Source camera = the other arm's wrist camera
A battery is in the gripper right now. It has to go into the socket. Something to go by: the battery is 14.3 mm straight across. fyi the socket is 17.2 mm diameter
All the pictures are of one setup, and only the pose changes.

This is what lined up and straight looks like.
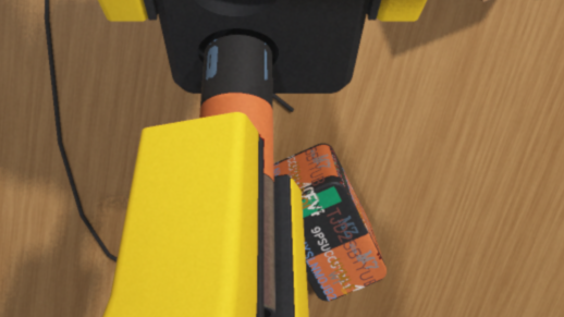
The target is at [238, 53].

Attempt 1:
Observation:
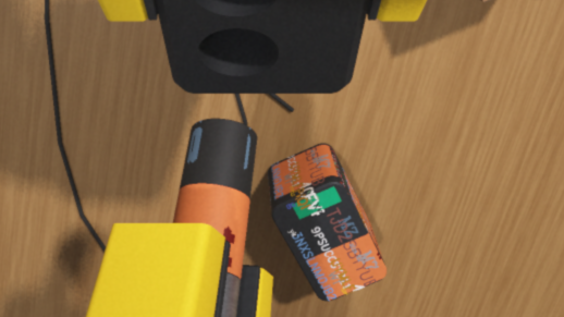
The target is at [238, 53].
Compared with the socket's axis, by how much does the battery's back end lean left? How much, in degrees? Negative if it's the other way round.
6

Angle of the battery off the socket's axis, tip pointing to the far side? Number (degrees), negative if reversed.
-3

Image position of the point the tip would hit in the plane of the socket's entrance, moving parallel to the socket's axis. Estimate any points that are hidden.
[226, 83]

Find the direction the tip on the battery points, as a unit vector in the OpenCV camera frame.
[0.10, -0.80, 0.59]
